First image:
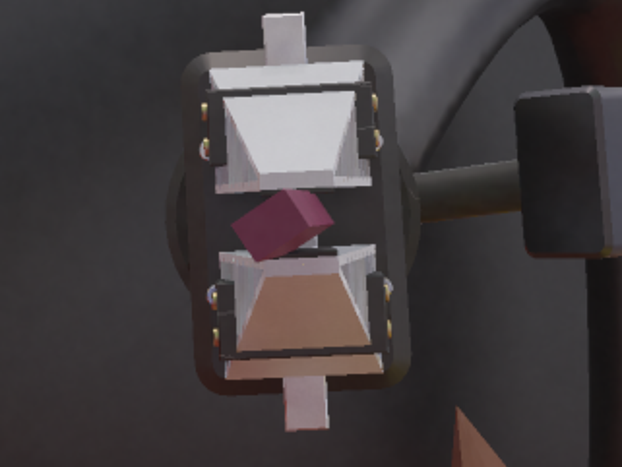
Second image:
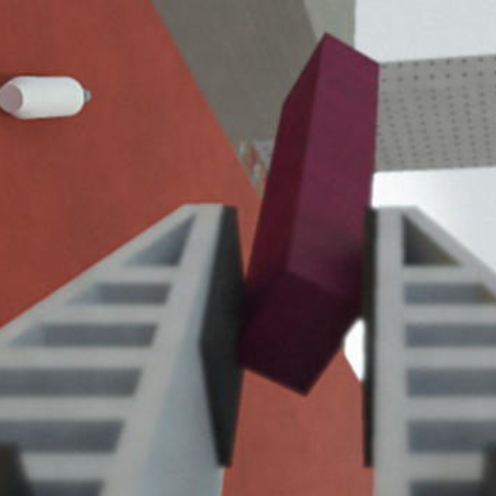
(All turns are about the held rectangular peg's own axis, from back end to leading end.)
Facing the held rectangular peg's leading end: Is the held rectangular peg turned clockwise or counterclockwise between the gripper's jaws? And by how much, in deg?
31° counterclockwise

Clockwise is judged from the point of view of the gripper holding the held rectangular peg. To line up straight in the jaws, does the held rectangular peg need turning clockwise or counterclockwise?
counterclockwise

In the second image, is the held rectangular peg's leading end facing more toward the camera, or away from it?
away
